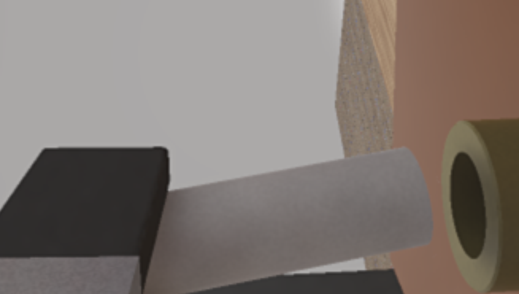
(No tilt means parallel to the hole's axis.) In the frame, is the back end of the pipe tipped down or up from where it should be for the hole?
down
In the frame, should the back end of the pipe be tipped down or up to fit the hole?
up
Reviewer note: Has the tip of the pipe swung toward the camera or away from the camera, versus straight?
The tip has swung 2° away from the camera.
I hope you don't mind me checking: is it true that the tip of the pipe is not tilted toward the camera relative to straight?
Yes
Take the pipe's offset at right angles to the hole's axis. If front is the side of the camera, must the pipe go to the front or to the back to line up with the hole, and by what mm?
To the front, 3.0 mm.
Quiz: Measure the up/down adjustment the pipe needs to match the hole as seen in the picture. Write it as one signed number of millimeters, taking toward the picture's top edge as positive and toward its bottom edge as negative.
-1.9 mm
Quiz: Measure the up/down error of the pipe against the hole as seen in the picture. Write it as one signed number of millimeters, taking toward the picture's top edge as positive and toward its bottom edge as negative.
+1.9 mm
